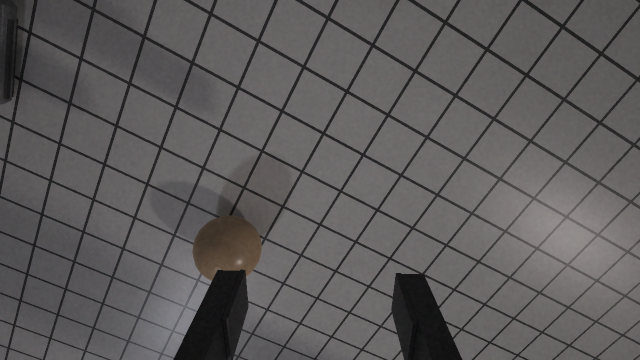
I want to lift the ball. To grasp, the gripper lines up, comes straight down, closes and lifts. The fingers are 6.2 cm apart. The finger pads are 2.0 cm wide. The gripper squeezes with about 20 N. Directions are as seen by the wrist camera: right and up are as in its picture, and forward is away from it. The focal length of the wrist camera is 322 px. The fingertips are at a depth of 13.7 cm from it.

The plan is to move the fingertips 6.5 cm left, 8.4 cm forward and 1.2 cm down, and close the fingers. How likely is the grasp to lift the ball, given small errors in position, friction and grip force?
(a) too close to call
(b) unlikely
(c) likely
c

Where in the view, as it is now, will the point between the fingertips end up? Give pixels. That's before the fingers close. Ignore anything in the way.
(225, 265)
